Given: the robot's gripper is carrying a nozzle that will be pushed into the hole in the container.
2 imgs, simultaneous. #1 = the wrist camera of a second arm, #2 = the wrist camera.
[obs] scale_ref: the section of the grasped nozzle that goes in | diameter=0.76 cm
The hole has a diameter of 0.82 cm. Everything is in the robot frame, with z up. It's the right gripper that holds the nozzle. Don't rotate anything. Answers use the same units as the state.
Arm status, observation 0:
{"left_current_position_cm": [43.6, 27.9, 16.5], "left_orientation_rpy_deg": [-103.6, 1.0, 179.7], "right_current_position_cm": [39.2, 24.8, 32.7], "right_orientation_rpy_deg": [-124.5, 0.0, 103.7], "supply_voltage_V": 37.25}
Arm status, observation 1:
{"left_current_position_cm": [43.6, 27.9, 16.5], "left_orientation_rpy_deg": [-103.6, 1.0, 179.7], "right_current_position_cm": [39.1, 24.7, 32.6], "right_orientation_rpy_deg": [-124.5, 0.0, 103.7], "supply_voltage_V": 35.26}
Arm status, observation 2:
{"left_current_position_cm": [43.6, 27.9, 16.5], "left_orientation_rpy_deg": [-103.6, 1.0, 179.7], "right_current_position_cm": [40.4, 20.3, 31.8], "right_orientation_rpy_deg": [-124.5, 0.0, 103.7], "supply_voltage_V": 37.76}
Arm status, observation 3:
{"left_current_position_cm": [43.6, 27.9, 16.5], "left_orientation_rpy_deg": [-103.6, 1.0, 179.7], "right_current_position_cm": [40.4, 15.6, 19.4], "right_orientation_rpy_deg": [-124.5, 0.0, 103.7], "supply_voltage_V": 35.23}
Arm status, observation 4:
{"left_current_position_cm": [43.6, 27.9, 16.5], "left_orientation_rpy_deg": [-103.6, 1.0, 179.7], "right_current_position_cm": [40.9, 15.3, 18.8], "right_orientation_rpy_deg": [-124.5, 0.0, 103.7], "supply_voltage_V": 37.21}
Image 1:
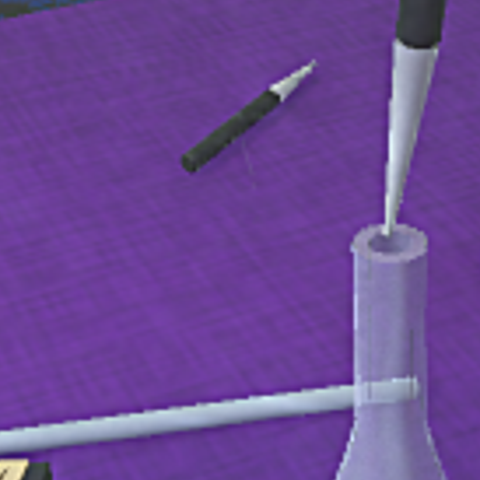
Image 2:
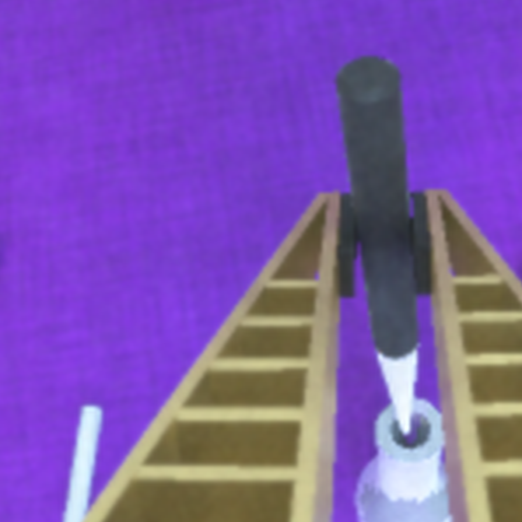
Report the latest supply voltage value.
37.21 V
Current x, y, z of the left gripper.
[43.6, 27.9, 16.5]
